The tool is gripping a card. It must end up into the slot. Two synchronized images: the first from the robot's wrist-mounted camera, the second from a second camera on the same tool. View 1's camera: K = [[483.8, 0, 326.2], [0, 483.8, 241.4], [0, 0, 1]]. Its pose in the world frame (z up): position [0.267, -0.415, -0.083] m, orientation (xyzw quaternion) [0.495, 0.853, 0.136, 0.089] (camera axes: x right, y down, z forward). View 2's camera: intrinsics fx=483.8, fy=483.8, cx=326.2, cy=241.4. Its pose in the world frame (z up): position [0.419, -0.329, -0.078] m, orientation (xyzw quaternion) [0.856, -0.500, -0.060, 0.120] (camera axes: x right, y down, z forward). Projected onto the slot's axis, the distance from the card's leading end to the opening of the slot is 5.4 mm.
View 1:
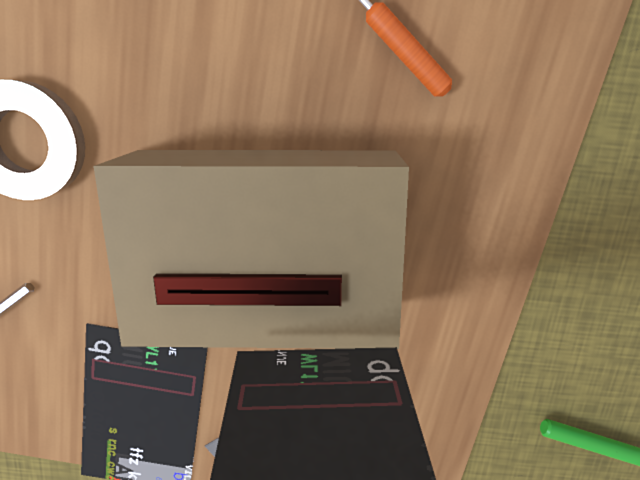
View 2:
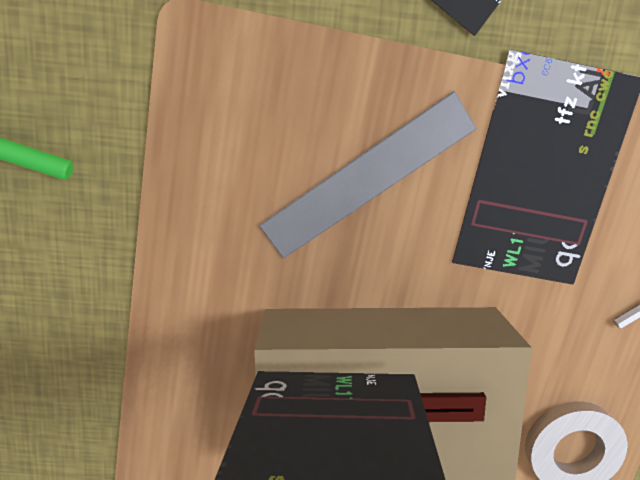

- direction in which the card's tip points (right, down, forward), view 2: [0.04, -0.19, 0.98]

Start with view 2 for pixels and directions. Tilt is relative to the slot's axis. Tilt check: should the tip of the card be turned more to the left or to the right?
left

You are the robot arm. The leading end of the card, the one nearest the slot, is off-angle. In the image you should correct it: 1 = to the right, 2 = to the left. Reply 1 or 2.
2

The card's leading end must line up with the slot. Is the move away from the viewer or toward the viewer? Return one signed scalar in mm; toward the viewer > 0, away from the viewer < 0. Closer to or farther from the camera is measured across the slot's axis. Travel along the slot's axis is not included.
-23

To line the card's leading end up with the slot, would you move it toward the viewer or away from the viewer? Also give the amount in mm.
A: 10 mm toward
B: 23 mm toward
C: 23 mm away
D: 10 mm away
C
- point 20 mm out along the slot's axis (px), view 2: (409,447)
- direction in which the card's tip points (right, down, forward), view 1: [-0.04, -0.39, 0.92]

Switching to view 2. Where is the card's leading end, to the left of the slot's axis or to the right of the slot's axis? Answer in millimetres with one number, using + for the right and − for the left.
-20

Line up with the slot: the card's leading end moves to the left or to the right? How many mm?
20 mm right
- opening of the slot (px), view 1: (247,292)
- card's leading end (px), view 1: (317,349)

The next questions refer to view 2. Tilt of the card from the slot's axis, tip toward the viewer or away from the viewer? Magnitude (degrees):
5 degrees away
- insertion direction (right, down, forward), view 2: [-0.02, -0.27, 0.96]
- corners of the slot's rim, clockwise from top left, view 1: (169,289), (326,290), (326,294), (170,293)
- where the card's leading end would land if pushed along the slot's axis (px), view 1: (318,341)
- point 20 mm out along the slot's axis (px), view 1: (236,320)
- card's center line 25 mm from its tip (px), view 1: (319,400)
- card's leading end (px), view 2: (335,373)
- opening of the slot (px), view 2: (399,410)
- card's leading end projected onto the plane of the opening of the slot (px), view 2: (335,365)
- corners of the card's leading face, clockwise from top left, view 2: (261,370), (410,373), (410,376), (261,373)

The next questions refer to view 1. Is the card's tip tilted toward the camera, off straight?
Yes.

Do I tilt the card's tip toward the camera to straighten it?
No.
